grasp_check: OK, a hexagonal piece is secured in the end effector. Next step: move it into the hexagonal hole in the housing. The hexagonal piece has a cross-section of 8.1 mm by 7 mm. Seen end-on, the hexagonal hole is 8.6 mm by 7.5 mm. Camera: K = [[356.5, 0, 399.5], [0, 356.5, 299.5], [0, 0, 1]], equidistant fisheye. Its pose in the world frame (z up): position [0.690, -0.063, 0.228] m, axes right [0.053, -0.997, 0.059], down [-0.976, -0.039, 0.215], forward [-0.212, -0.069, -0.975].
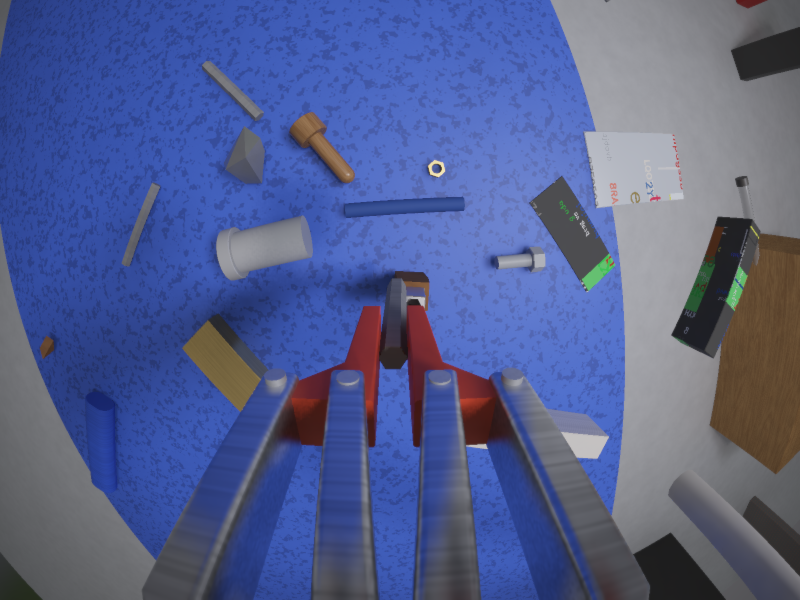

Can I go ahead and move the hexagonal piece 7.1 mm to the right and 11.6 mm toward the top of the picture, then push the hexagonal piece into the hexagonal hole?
Not yet. That move goes the wrong way. Swing the hexagonal piece's back end 7.4° toward the top of the picture, pivoting on its leading end. Roll it 2.9° clockwise, as seen from its back end. Move the hexagonal piece 7.1 mm to the right and 11.6 mm toward the bottom of the picture. Then push it straight in.
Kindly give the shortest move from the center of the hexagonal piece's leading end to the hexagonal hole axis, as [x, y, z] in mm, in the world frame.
[-11.2, -7.7, 0.8]
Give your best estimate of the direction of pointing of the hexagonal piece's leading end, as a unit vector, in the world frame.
[0.13, -0.06, -0.99]
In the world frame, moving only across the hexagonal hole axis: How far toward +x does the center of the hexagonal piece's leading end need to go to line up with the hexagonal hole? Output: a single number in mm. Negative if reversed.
-11.2
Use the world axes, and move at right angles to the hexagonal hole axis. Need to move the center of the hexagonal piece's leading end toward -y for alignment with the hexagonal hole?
Yes
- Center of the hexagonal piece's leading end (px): (396, 285)
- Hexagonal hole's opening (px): (412, 306)
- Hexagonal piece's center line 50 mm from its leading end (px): (394, 334)
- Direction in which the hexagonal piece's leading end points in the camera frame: [0.01, -0.33, 0.94]
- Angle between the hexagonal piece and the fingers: 3.4°
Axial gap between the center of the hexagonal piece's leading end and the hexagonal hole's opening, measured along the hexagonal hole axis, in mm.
Can't tell exactly when looking along the axis: about 0 to 15 mm. A look from the side would settle it.
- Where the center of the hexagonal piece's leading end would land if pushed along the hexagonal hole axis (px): (397, 282)
